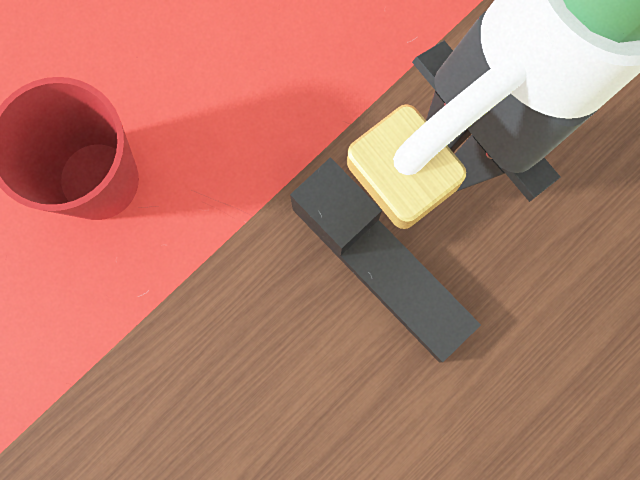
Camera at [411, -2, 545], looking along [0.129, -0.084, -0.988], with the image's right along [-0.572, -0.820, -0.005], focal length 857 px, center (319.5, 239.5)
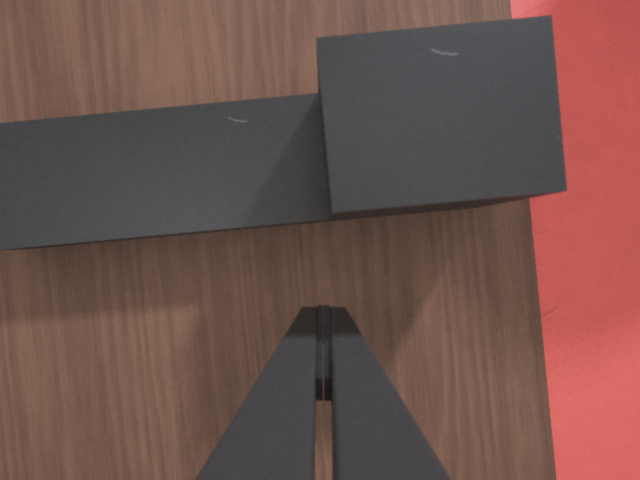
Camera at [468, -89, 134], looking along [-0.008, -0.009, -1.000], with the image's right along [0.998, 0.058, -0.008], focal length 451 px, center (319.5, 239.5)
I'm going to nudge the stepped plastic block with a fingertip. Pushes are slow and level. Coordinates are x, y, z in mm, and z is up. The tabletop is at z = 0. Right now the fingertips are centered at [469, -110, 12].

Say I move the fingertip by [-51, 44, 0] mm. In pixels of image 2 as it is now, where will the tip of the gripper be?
[145, 141]

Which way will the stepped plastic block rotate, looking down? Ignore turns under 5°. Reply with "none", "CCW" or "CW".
CW

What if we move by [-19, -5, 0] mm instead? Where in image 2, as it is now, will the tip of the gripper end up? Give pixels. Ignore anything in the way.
[252, 331]

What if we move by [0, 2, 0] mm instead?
[324, 307]
